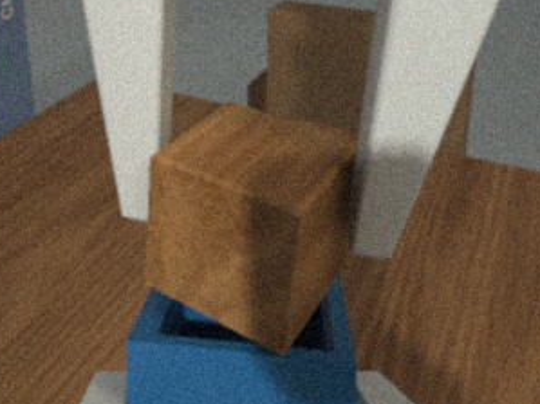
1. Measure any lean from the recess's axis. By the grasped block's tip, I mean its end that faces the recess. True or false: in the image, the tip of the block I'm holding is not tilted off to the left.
False

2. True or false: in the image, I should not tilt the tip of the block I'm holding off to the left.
True

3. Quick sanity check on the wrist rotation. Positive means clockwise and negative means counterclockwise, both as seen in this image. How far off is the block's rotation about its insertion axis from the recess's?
23°

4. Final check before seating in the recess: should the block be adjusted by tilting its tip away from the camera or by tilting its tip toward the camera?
It should be adjusted by tilting its tip 18° toward the camera.

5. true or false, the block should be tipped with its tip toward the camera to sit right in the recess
true

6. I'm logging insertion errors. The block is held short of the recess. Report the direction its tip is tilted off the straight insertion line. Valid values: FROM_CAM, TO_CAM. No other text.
FROM_CAM

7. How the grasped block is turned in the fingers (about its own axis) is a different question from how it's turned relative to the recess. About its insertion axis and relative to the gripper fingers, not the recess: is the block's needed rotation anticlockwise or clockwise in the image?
anticlockwise

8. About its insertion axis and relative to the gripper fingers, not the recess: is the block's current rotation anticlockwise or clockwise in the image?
clockwise

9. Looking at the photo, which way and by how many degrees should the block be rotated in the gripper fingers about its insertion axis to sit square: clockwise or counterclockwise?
counterclockwise, 23°

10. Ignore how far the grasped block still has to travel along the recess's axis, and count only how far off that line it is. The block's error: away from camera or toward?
Toward the camera.
